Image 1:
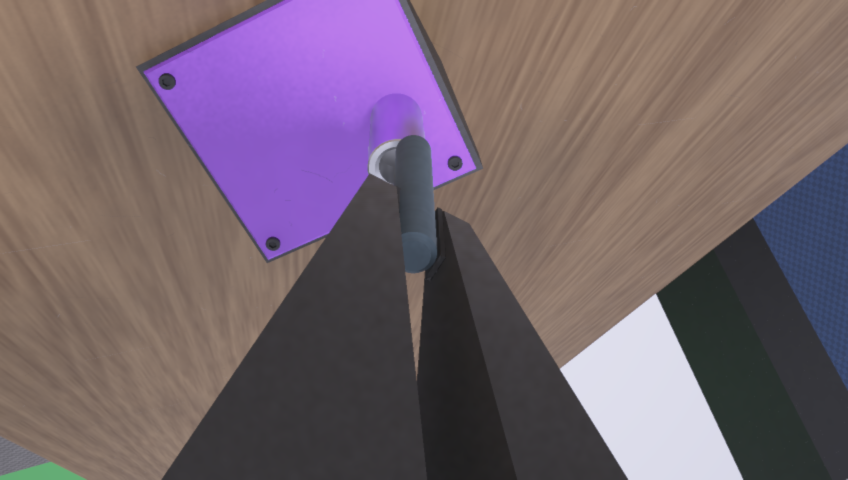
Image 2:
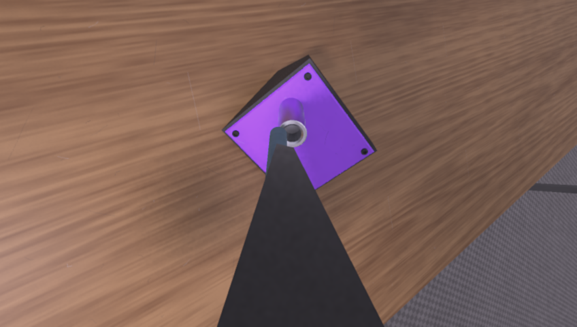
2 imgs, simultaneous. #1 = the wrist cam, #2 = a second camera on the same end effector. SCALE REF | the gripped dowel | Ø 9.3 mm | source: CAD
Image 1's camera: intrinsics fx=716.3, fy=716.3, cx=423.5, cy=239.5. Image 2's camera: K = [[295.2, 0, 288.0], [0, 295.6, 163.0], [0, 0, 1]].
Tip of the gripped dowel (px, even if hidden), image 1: (413, 150)
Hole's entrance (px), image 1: (398, 168)
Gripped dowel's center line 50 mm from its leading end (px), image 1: (413, 240)
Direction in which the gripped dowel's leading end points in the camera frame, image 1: [-0.01, -0.47, 0.88]
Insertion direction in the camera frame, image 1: [-0.04, -0.48, 0.88]
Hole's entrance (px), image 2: (292, 134)
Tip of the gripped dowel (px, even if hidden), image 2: (278, 133)
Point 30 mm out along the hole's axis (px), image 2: (293, 160)
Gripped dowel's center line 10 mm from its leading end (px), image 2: (277, 141)
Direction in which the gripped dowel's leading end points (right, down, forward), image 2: [-0.01, -0.52, 0.85]
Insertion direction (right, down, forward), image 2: [0.00, -0.49, 0.87]
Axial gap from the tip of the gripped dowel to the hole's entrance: 4.0 mm
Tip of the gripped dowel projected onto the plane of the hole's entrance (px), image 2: (278, 130)
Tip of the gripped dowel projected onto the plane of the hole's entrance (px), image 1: (413, 144)

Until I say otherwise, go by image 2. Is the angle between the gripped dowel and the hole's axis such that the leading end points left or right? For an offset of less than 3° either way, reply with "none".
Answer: none

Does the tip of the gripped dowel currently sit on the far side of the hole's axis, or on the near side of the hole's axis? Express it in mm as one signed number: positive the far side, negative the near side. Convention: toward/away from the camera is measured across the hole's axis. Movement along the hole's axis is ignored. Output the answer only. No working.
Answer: -2.3

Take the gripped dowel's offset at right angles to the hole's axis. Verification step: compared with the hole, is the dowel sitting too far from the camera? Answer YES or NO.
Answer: NO
